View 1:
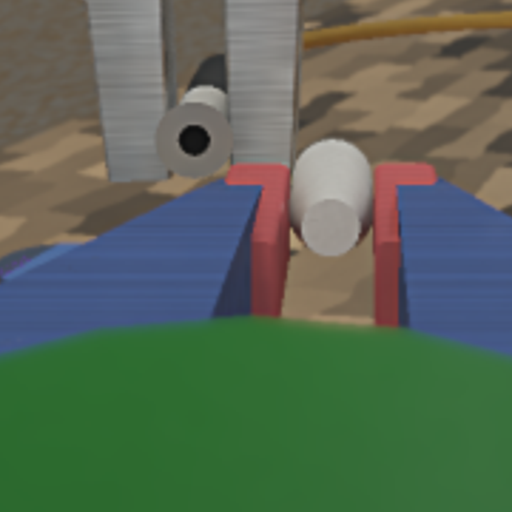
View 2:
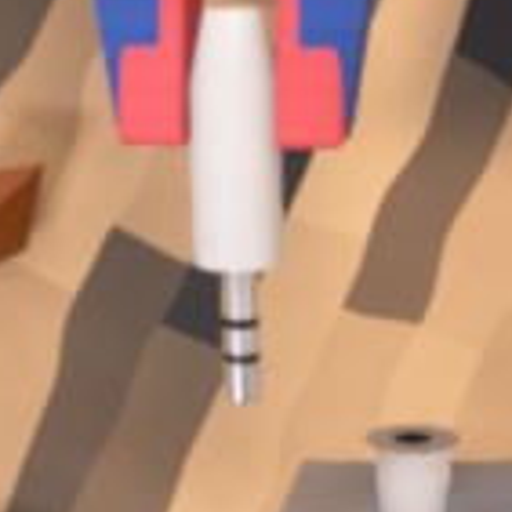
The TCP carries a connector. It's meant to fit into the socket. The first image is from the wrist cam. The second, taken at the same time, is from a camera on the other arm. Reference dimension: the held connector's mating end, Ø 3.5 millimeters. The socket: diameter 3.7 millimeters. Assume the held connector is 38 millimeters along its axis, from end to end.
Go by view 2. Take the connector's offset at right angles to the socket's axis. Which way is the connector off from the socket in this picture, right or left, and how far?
Left, 16 mm
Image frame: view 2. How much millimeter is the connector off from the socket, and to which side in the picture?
16 mm to the left
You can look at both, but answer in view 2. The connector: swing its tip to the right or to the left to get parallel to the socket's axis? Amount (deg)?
1° left
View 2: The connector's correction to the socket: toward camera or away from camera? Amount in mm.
Toward camera, 3 mm.
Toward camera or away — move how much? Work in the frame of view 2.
3 mm toward the camera.
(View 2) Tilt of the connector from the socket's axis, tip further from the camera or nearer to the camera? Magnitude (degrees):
3° further
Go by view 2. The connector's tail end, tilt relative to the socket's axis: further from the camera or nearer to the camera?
nearer
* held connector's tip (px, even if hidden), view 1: [333, 155]
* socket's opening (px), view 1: [194, 140]
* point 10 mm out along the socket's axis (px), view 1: [185, 159]
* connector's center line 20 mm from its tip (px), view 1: [331, 189]
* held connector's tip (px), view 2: [243, 400]
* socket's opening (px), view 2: [412, 438]
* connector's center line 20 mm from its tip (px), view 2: [237, 199]
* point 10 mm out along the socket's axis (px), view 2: [412, 338]
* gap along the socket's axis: 3 mm
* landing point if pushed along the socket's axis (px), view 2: [244, 430]
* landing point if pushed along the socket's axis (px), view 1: [333, 149]
